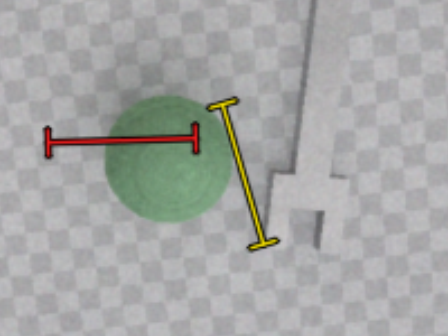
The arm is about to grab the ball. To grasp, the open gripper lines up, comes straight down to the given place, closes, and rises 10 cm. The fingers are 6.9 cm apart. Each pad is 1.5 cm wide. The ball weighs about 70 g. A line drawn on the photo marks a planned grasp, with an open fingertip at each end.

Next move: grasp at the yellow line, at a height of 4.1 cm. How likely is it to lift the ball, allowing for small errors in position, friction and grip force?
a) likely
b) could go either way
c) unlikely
c
